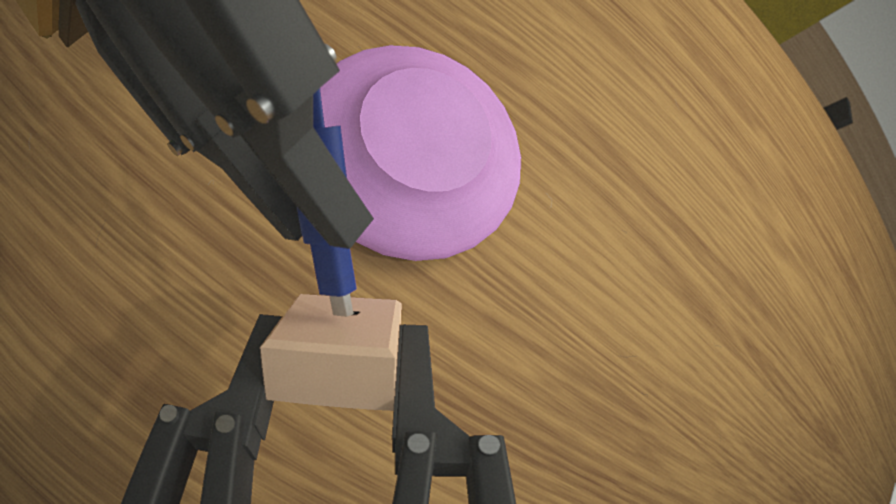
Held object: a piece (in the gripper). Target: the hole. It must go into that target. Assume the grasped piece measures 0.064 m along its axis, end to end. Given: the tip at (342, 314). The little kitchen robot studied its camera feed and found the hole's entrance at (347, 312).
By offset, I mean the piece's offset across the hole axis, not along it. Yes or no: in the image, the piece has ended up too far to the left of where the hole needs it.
Yes
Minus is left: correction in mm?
1 mm
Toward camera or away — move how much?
6 mm away from the camera.
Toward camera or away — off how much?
6 mm toward the camera.
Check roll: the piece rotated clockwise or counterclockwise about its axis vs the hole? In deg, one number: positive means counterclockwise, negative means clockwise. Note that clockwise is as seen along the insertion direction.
-28
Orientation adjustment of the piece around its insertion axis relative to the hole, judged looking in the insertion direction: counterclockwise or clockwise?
counterclockwise
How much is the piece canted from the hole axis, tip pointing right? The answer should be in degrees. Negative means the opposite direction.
10
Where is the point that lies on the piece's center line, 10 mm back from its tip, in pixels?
(335, 276)
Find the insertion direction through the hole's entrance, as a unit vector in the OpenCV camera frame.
[-0.06, 0.97, 0.24]
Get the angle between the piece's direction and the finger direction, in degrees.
32
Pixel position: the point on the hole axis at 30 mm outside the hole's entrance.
(348, 199)
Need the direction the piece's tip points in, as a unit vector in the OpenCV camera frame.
[0.12, 0.97, 0.23]
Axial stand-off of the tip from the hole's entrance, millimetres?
2 mm
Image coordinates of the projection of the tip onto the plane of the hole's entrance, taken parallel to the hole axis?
(342, 322)
